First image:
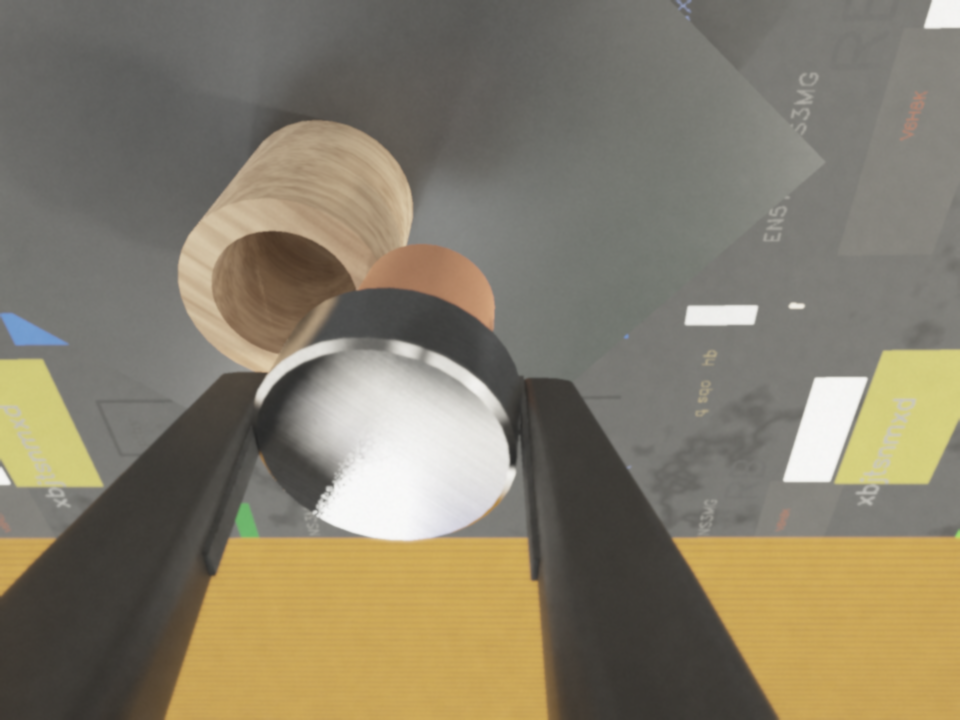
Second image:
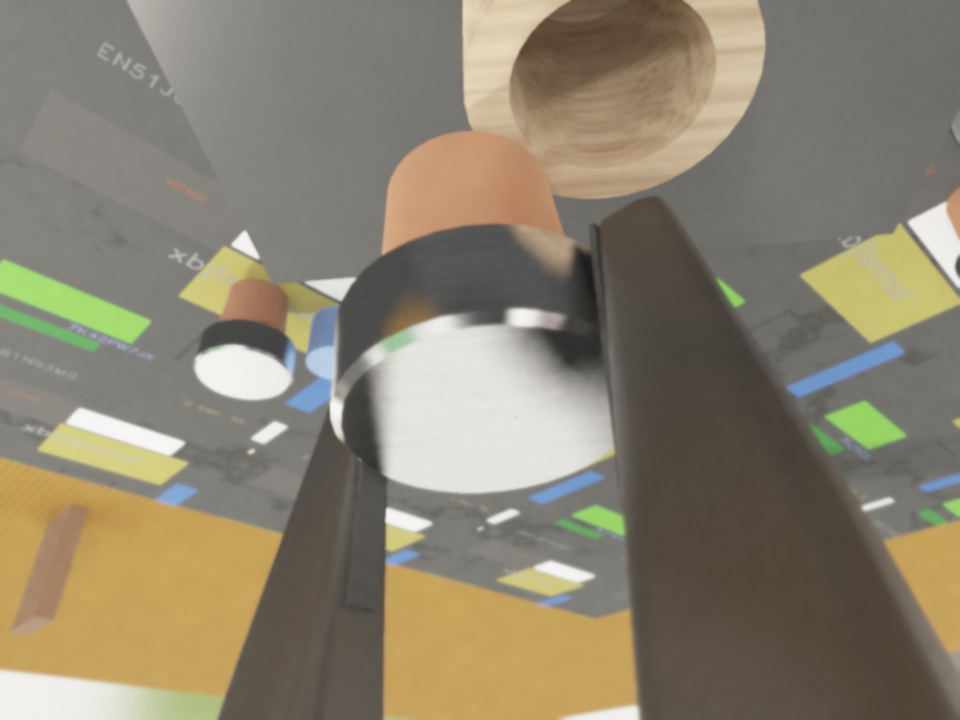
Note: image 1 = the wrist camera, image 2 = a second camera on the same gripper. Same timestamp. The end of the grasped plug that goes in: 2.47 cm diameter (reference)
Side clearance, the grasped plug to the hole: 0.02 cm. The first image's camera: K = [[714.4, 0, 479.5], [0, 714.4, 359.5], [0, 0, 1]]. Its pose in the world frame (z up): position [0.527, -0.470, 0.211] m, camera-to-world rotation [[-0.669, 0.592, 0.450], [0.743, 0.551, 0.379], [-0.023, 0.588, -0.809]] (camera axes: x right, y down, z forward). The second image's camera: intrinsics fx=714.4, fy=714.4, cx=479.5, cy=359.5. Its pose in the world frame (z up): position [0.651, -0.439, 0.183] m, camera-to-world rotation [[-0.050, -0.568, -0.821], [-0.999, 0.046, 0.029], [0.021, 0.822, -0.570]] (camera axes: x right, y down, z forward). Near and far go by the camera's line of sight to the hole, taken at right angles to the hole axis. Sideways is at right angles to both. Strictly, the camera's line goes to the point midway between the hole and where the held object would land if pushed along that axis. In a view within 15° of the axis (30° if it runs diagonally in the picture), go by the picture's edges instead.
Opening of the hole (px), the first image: (285, 297)
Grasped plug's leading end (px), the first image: (428, 304)
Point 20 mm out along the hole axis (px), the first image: (252, 366)
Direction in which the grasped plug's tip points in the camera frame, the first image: [0.10, -0.58, 0.81]
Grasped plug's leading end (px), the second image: (468, 200)
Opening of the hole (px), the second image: (610, 87)
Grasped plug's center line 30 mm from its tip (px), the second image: (486, 370)
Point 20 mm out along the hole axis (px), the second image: (634, 201)
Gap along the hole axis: 1.0 mm
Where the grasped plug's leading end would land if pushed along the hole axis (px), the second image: (468, 195)
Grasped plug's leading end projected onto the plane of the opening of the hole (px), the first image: (428, 301)
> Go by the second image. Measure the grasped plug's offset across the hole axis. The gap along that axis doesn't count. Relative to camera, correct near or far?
Near
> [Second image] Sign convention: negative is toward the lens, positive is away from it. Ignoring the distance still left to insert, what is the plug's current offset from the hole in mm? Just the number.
14.4
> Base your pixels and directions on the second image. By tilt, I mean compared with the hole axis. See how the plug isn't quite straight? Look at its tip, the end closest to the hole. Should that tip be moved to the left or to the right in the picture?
Right
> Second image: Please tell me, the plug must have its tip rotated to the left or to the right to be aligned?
To the right.
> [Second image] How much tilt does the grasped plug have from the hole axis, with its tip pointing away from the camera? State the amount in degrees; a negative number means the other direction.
2
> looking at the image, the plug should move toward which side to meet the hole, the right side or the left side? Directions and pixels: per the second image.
the right side
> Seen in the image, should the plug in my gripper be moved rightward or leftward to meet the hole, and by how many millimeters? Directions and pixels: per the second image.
Rightward, 19.9 mm
